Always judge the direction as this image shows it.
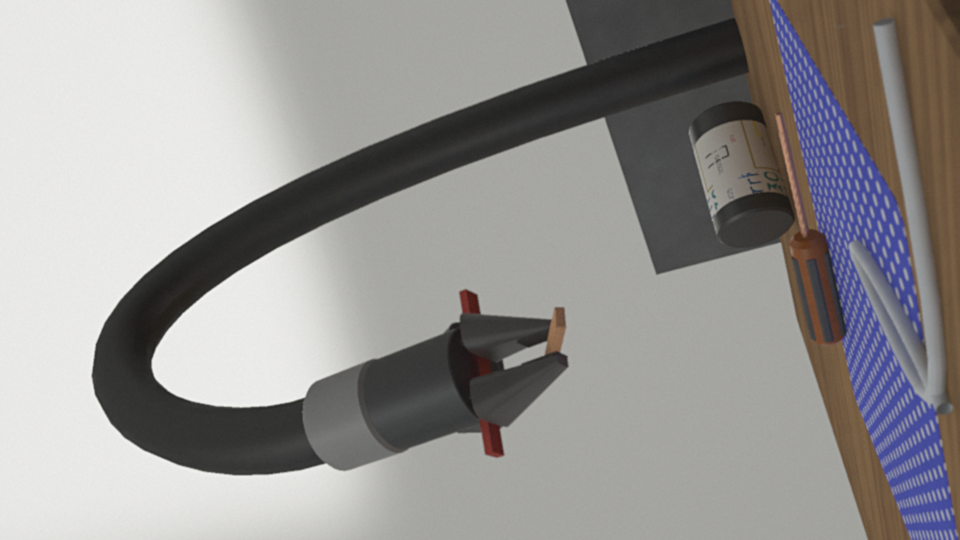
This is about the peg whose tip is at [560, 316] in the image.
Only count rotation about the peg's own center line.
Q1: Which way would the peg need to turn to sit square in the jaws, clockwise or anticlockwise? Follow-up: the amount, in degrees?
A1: anticlockwise, 6°
